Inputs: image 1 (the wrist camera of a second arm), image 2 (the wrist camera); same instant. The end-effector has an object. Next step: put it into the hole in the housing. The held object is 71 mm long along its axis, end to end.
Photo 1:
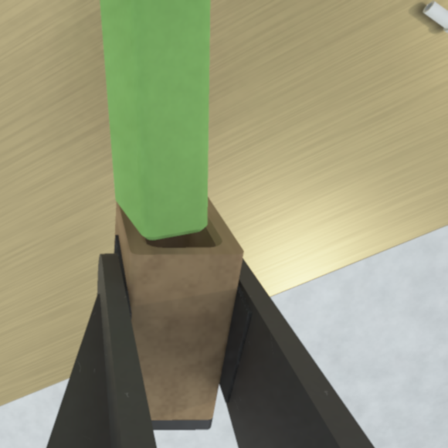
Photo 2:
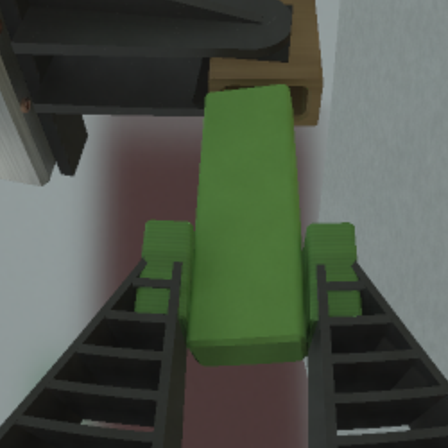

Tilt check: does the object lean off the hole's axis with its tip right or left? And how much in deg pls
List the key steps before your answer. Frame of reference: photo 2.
Tip at (249, 102)
50 mm back along its center line: (248, 265)
If it were straight, that would be at (246, 277)
The difference has a component of 3.0 px right
At about 4.76 px/mm, that's 3.0 / 4.76 = 0.6 mm
Its tail end leans asin(0.6 / 50) = 1° that way, so its tip points left
Final answer: 1° left

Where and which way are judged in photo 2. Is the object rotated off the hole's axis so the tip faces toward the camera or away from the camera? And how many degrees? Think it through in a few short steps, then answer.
If it were straight, the object would be seen about 50° from end-on
It's seen about 43° from end-on
Its tail end leans 50 - 43 = 7° toward the camera, so its tip points away from the camera
Final answer: 7° away

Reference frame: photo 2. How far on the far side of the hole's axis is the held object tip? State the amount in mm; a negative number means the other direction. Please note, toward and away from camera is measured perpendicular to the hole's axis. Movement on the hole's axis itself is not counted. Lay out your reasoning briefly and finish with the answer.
Photo 2: tip at (249, 102), hole at (265, 103)
Photo 1: tip at (157, 215), hole at (173, 220)
Let g be the gap along the axis, d the offset away from photo 2's camera, and s the offset to the right in photo 2
s ≈ -4.2 mm
In photo 2 it looks -0.4 mm out along the axis: 0.77 g + 0.64 d + 0.01 s = -0.4
In photo 1 it looks -2.9 mm across the axis (right is positive): 0.97 d - 0.23 s = -2.9
Solving: g = 2.8 mm, d = -4.0 mm
Final answer: -4.0

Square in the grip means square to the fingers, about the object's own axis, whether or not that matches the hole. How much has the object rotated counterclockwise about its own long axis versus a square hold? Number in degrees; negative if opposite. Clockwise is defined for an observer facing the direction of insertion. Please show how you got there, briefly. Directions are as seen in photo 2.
Across its tip, its midline runs from (212, 106) to (287, 97)
Square in the fingers, that would run from (211, 102) to (287, 102)
So it's rolled about 9° counterclockwise
Final answer: 9

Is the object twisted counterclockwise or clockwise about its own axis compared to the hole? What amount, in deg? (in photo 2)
9° counterclockwise

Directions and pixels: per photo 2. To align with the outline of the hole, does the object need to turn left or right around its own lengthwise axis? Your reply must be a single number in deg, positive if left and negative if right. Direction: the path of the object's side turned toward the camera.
-9
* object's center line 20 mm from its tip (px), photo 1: (154, 106)
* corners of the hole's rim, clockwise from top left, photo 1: (134, 199), (192, 199), (219, 245), (149, 245)
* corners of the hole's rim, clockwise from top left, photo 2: (222, 87), (309, 88), (305, 118), (223, 117)
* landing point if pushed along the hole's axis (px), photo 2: (249, 94)
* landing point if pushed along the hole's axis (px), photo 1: (156, 228)
